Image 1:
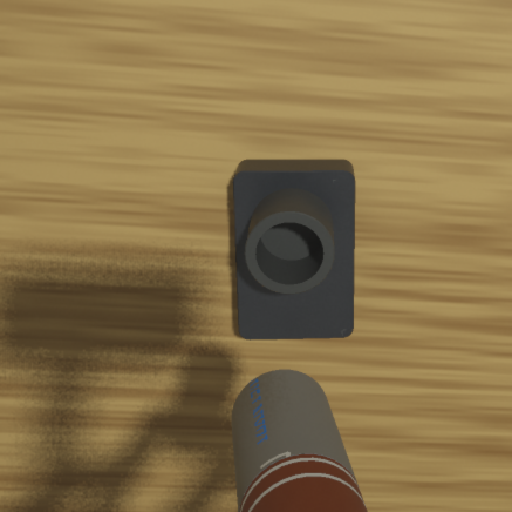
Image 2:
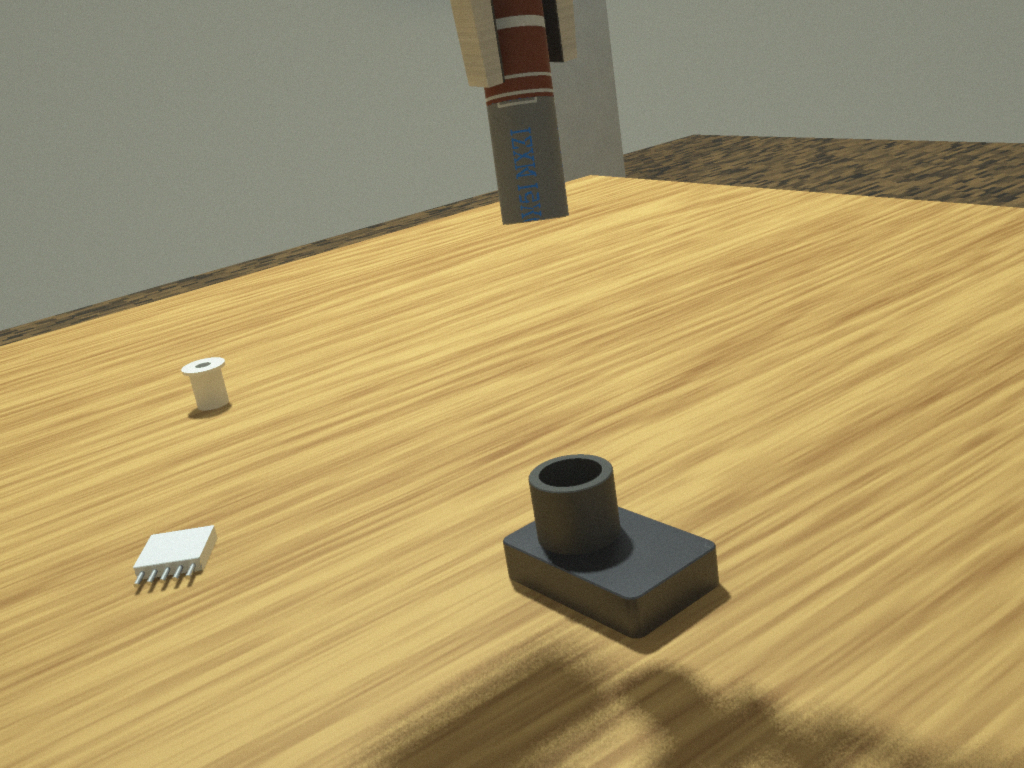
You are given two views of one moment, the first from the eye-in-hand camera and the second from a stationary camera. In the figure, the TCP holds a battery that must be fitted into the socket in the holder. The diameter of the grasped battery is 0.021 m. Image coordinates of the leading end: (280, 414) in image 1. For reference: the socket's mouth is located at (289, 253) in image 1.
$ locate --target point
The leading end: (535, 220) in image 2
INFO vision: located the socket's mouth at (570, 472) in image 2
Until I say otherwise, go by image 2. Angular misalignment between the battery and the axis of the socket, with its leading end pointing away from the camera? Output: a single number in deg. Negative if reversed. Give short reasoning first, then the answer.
If it were straight, the battery would be seen about 78° from end-on
It's seen about 90° from end-on
Its rear end leans 90 - 78 = 12° away from the camera, so its leading end points towards the camera
Answer: -12
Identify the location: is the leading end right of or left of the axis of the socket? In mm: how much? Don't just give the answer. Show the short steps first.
Leading end at (535, 220), socket at (570, 472)
Gap along the axis ≈ 87.4 mm
Pushed straight in, it lands at (571, 471)
Its miss has a component of 1.7 px right
Scale that way ≈ 2.93 px/mm
Offset = 1.7 / 2.93 = 0.6 mm
Answer: Right, 0.6 mm
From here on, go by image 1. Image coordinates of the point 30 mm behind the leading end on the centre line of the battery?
(296, 490)
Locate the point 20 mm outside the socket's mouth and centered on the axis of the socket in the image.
(287, 280)
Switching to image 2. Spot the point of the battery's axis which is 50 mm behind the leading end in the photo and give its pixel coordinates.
(514, 57)
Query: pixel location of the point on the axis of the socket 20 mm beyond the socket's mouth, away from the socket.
(562, 418)
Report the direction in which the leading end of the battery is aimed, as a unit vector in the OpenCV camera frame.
[0.14, 0.98, 0.15]
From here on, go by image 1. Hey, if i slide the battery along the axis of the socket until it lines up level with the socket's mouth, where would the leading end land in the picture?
(292, 253)
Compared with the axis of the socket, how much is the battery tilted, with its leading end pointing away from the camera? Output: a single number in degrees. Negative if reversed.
9
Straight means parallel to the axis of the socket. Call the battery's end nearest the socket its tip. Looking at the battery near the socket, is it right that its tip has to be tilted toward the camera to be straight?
Yes
